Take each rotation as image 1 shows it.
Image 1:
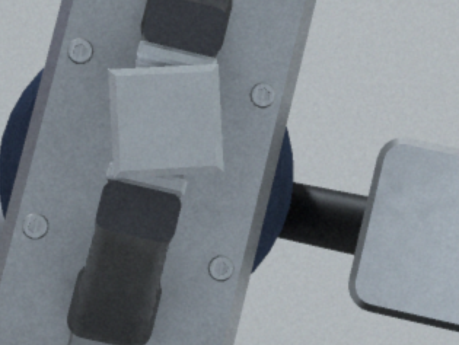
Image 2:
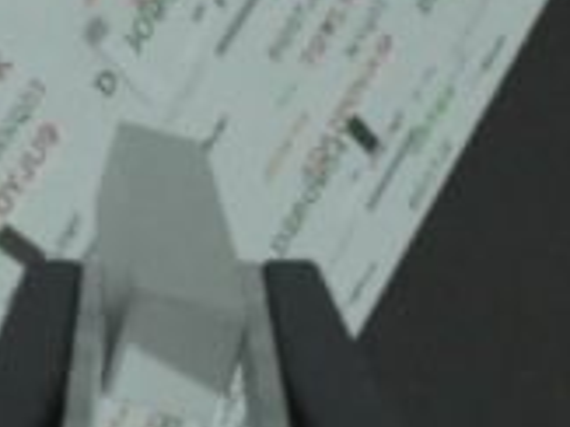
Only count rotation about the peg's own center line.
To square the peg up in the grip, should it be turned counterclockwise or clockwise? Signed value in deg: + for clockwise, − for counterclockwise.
+17
